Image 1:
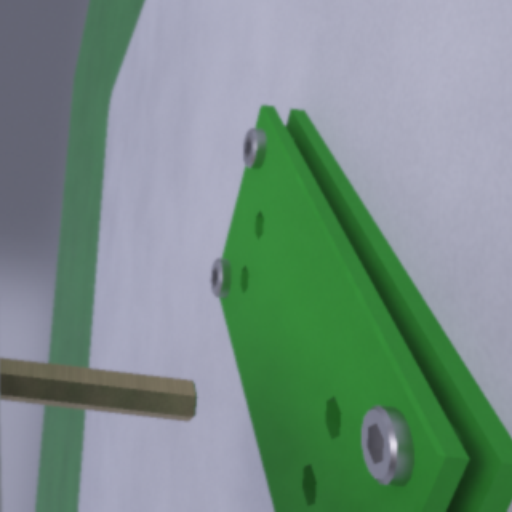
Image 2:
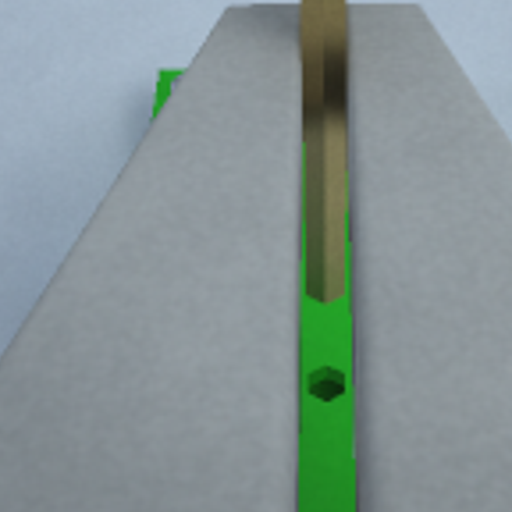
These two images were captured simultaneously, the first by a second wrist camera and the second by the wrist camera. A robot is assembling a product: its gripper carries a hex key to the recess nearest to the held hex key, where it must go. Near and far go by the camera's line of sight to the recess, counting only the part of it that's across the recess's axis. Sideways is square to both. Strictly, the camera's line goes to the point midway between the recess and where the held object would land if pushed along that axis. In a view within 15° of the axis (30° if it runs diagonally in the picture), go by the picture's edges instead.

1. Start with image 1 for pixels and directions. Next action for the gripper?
It's lined up and straight, so slide it straight in.
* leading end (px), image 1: (193, 401)
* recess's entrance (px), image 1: (333, 417)
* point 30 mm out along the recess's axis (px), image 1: (68, 386)
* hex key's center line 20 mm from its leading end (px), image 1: (15, 380)
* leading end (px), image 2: (325, 287)
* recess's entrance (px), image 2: (326, 383)
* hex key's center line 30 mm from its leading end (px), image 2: (324, 62)
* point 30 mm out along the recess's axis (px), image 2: (325, 191)
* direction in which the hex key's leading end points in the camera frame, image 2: [0.00, 0.79, 0.61]
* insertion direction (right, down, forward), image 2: [0.00, 0.80, 0.61]
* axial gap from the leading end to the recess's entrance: 16.0 mm
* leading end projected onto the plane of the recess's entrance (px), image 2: (326, 383)
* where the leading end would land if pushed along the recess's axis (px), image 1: (333, 417)

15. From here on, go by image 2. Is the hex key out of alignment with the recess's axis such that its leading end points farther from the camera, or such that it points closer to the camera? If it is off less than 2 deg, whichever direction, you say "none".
none
